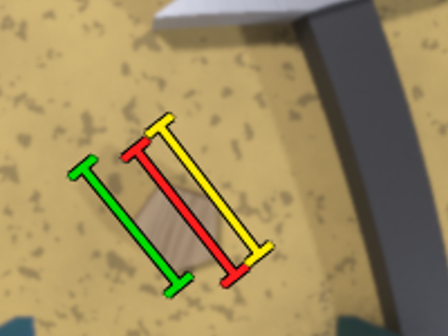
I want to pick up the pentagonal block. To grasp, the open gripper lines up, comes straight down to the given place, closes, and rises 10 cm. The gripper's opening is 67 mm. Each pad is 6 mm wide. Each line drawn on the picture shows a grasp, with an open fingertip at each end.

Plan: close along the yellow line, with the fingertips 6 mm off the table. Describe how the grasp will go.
It slips out as the fingers close.
